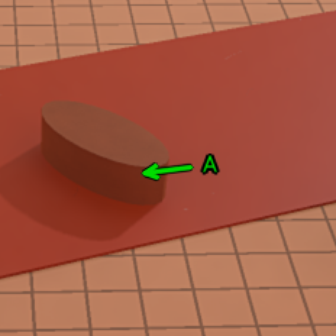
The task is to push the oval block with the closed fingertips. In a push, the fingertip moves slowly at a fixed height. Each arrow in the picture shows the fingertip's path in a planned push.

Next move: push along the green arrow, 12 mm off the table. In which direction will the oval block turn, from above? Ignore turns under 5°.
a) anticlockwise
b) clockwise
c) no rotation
b

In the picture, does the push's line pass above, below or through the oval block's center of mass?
Below it

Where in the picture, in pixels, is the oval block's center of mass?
(102, 151)

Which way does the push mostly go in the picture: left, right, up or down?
left

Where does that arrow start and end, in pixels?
From (190, 167) to (145, 173)
